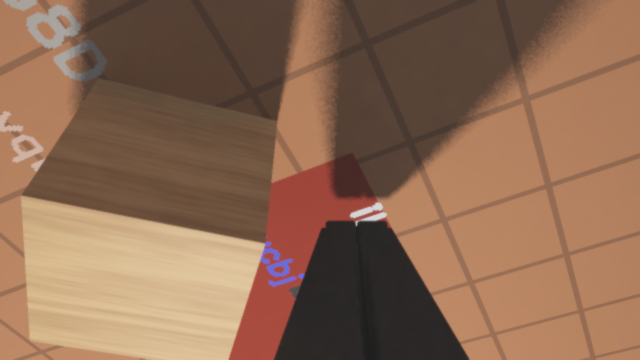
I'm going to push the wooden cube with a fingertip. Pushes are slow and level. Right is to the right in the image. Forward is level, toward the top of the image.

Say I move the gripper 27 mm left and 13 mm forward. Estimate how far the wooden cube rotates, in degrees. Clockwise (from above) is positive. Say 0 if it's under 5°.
-16
